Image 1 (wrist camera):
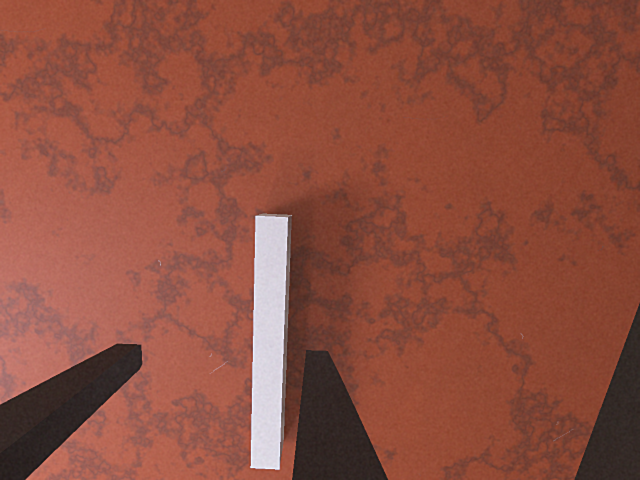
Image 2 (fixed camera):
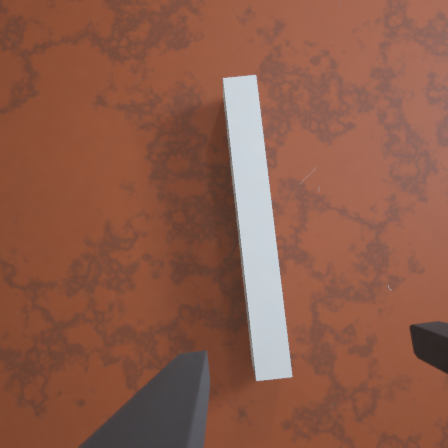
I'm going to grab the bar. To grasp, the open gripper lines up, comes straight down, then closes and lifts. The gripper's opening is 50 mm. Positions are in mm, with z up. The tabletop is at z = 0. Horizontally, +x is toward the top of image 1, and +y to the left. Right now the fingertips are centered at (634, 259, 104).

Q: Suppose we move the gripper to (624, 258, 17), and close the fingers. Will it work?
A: Yes.

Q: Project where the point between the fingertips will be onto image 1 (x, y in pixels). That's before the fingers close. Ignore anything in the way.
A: (273, 297)

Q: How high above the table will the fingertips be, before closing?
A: 17 mm

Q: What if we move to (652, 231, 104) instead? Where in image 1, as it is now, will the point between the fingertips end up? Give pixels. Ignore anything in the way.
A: (317, 302)

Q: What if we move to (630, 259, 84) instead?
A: (241, 341)

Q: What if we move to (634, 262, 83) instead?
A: (233, 327)

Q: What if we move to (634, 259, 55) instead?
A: (257, 302)

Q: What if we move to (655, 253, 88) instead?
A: (254, 278)

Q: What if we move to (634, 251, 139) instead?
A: (210, 449)
